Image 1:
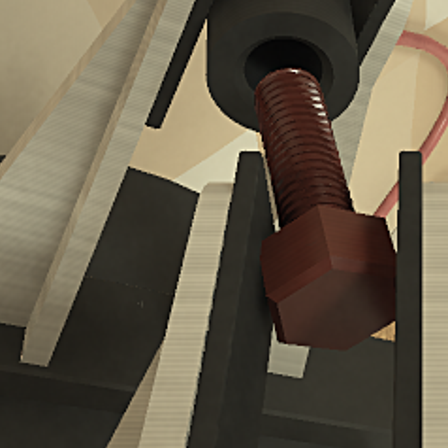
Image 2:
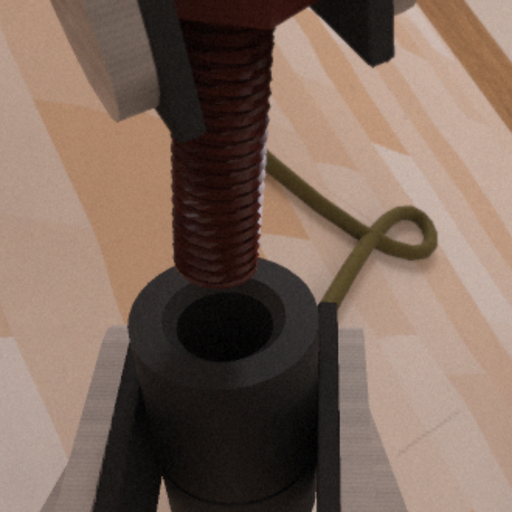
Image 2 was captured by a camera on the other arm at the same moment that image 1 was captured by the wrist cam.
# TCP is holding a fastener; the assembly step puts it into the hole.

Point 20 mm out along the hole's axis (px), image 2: x=195, y=57
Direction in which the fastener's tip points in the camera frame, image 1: [-0.25, -0.71, 0.66]
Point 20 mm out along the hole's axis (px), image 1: x=293, y=237
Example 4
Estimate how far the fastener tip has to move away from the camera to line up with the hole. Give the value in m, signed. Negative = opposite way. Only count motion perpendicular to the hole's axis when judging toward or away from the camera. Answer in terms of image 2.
-0.001
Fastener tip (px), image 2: x=216, y=263
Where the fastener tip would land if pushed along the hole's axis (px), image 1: x=285, y=65
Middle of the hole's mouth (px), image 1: x=283, y=77
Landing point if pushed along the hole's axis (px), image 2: x=220, y=304
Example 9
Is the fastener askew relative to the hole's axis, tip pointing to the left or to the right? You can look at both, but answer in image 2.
Left
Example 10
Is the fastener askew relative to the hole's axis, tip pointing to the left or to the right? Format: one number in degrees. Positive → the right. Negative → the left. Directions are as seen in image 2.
-6.1
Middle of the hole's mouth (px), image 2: x=224, y=316
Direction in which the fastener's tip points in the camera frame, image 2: [-0.13, 0.68, 0.72]
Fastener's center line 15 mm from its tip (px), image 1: x=316, y=215
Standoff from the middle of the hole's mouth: 0.004 m
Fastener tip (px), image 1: x=287, y=93
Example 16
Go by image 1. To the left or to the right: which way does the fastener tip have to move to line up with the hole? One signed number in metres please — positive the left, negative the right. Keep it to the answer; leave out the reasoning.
0.000
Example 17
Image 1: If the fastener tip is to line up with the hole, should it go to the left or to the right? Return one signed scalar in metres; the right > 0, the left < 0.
0.000
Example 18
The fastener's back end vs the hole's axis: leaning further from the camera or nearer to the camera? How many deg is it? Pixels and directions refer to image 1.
Further, 0.4°
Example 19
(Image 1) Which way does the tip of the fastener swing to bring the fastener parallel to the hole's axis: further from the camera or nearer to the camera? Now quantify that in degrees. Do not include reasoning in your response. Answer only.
Further, 0.4°
